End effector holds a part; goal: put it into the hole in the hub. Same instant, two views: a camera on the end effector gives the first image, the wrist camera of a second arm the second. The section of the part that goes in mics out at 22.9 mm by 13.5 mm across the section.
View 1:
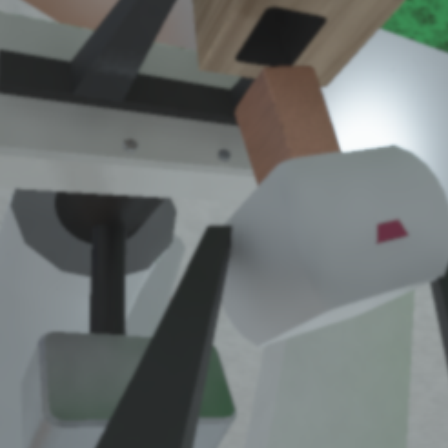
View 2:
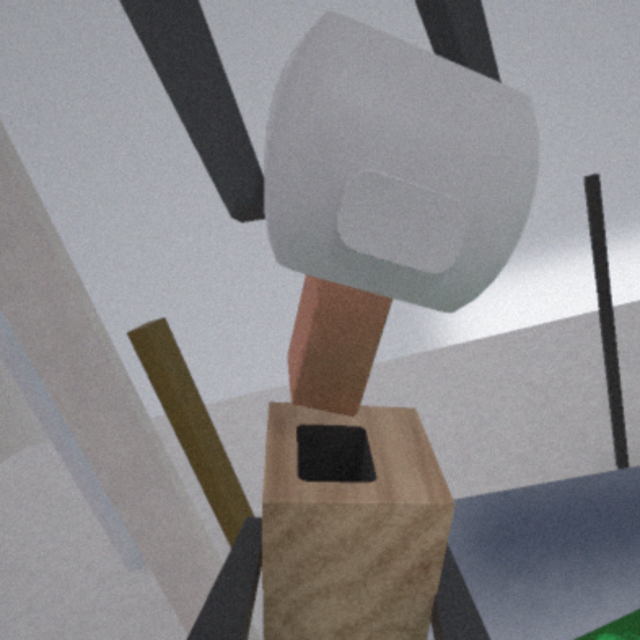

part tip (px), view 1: (272, 88)
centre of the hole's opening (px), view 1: (279, 40)
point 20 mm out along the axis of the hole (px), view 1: (289, 108)
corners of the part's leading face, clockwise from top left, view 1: (263, 67), (312, 65), (280, 105), (235, 110)
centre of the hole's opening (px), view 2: (334, 451)
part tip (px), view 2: (319, 387)
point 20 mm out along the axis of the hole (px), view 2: (340, 367)
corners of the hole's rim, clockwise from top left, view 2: (296, 423), (365, 426), (378, 483), (297, 481)
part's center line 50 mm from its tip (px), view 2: (390, 121)
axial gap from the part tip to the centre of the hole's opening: 1.51 cm
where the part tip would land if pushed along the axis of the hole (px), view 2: (316, 449)
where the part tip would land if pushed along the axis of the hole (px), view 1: (265, 36)

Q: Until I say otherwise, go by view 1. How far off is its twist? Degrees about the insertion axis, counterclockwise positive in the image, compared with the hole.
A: +2.2

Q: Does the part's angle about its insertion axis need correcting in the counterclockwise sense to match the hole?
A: No.

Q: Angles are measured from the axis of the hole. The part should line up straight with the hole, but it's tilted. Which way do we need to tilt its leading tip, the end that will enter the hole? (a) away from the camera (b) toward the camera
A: a

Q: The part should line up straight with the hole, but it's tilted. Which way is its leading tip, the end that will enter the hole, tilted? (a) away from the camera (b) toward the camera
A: b

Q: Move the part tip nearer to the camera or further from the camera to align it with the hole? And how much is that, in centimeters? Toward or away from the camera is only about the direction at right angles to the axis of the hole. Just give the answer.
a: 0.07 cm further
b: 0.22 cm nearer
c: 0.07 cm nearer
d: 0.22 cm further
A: d

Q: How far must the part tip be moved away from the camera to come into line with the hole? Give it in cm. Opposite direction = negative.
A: 0.22

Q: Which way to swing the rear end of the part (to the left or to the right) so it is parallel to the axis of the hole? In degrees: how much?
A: left, 9.7 degrees

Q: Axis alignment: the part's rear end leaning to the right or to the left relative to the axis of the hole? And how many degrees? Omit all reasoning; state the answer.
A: right, 9.7 degrees

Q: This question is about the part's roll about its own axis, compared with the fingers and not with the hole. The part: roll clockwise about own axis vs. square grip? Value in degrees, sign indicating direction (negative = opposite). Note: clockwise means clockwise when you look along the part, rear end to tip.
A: 23.0

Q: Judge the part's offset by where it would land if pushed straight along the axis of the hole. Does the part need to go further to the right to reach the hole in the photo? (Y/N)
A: Y
